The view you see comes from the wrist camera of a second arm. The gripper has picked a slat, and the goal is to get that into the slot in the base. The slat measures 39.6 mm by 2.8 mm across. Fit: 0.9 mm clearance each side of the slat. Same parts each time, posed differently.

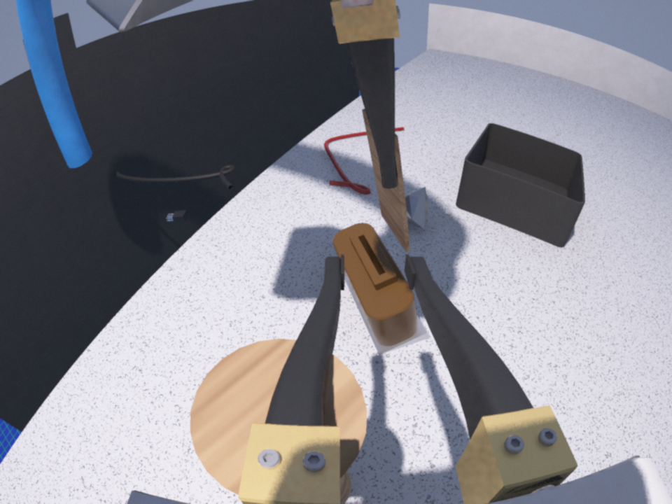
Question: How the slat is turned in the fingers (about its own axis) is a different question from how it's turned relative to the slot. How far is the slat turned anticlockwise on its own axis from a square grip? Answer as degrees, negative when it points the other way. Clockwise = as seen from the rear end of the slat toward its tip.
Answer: 25

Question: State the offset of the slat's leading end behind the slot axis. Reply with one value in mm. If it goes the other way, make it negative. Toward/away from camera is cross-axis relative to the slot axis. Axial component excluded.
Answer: 2.8

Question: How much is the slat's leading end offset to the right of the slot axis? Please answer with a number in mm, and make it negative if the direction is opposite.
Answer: 19.8

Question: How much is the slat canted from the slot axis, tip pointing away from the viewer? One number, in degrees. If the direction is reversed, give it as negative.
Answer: 1

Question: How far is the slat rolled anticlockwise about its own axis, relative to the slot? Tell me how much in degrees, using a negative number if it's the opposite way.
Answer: 0

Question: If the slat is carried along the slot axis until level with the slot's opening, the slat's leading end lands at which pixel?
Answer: [397, 244]

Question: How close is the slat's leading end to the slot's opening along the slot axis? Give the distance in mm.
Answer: 12.1 mm

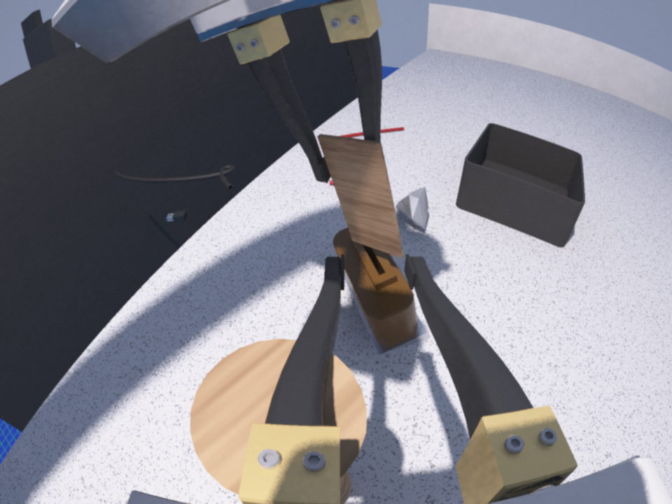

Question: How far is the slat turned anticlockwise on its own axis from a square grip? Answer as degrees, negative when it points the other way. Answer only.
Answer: -18

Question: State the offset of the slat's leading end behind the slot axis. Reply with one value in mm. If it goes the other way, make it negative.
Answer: -5.0

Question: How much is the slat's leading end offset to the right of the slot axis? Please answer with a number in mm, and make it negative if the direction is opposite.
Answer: 5.1

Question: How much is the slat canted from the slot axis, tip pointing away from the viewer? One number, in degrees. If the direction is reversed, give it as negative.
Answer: 0

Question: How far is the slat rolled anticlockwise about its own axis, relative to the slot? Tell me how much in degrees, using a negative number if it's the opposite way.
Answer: 35

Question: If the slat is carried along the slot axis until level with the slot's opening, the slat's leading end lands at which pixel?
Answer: [379, 256]

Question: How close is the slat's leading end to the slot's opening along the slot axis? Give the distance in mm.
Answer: 9.6 mm

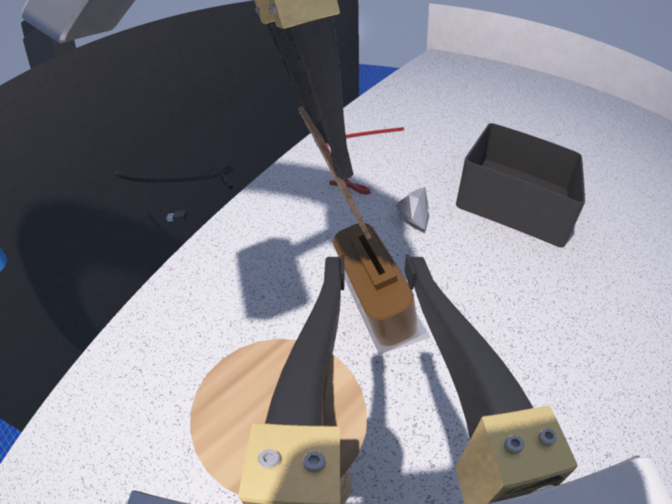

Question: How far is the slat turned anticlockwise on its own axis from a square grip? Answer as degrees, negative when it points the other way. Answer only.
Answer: -1

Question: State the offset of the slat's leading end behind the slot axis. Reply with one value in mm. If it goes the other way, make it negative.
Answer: 13.7

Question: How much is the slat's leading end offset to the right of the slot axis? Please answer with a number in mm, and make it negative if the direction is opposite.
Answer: -1.6

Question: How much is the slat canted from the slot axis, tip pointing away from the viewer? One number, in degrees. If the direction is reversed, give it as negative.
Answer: 6

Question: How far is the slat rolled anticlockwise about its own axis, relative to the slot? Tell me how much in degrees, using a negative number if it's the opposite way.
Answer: -1

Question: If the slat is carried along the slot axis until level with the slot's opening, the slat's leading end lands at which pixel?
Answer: [365, 241]

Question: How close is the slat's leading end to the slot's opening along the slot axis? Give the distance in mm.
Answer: 22.4 mm

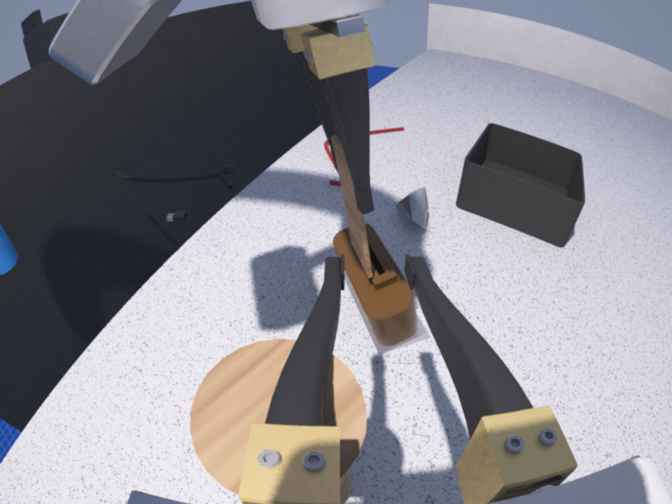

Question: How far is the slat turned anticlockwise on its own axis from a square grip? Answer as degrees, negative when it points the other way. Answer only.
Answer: 0

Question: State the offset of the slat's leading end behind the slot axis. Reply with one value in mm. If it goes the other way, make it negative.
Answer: -3.7

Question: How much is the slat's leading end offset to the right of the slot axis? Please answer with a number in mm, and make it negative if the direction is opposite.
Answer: -7.6

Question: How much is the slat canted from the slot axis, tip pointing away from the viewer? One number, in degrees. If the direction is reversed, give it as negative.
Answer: -6

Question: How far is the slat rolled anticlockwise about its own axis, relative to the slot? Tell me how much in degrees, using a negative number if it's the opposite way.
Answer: -2

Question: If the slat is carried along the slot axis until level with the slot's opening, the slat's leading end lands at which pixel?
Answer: [361, 260]

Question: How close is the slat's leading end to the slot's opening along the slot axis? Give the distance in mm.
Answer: 1.9 mm

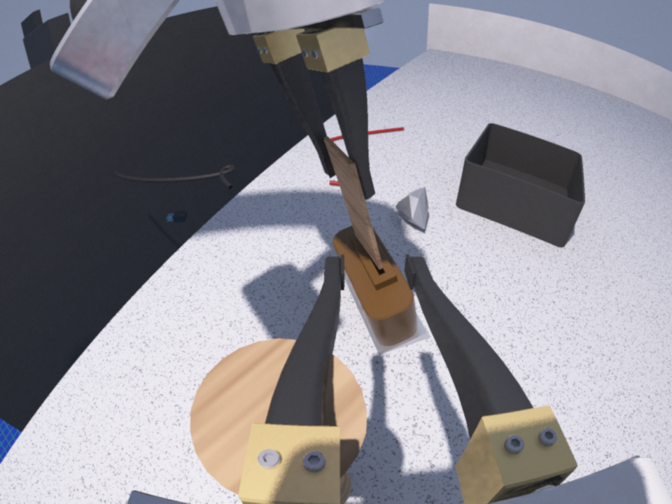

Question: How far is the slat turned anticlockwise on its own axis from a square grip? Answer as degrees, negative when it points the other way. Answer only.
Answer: -13

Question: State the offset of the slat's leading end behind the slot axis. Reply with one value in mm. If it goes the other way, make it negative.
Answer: 3.1

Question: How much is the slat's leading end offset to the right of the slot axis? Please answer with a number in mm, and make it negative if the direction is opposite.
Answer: -1.0

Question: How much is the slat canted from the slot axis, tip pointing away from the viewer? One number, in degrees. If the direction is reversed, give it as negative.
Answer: 0

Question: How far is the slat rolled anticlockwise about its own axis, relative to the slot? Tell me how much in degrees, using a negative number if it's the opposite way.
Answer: 4

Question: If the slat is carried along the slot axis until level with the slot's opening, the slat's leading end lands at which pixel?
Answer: [368, 251]

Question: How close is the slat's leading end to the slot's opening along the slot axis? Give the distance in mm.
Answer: 0.3 mm

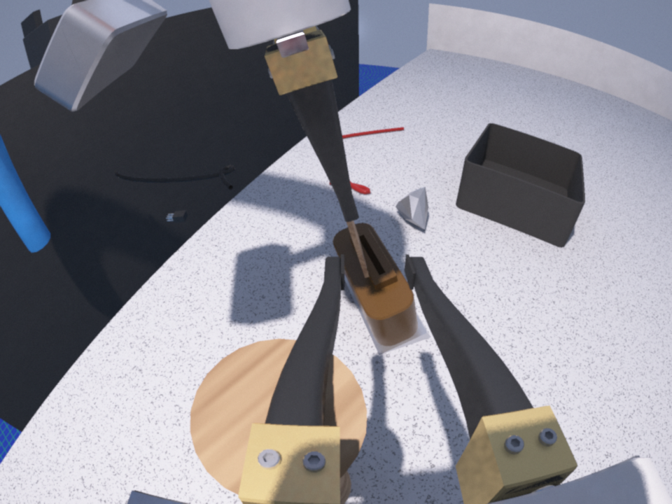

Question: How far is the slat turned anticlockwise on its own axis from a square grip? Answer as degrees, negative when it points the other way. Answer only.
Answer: 0

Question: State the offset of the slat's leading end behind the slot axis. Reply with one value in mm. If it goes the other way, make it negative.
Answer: -0.5

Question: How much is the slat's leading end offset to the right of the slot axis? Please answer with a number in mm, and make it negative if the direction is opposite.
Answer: -6.7

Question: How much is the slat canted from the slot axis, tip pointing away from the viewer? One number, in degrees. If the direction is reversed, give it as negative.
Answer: 0

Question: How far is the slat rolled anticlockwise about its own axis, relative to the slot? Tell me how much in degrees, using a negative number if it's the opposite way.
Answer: -10

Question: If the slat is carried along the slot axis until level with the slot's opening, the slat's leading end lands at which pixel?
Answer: [362, 257]

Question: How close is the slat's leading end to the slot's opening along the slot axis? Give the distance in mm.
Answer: 0.8 mm

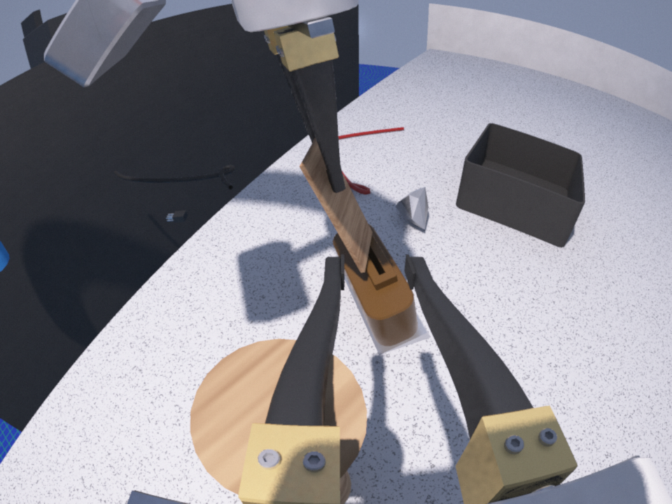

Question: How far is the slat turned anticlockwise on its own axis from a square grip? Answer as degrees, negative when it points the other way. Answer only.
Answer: -27

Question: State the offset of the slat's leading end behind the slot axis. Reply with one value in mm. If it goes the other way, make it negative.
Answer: -0.4

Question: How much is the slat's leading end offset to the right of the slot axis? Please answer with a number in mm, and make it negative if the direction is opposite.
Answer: -2.2

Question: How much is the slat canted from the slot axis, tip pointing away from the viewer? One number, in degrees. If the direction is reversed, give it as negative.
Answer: -8

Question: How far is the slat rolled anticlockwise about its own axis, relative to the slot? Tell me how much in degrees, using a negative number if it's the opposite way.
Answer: -28

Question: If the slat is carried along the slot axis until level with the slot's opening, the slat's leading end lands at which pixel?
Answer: [368, 255]

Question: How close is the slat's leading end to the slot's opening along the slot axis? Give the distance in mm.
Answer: 3.9 mm

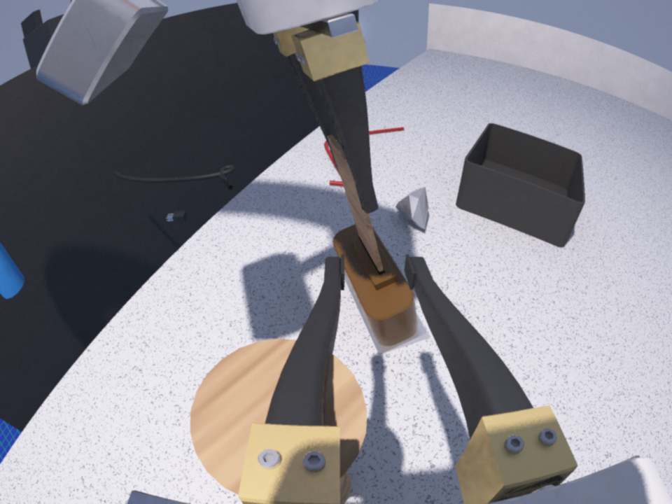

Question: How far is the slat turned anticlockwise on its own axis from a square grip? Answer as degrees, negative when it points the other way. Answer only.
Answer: 0

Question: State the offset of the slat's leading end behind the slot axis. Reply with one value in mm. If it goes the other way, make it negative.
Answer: 0.0

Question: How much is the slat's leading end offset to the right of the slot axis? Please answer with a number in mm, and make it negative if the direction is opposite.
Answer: 0.0

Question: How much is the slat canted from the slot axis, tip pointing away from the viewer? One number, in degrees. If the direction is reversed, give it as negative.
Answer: 0

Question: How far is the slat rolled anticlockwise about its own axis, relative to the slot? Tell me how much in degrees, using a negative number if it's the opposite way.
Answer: 0

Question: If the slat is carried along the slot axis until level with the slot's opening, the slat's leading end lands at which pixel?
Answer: [371, 253]

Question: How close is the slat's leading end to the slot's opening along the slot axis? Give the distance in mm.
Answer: 2.1 mm
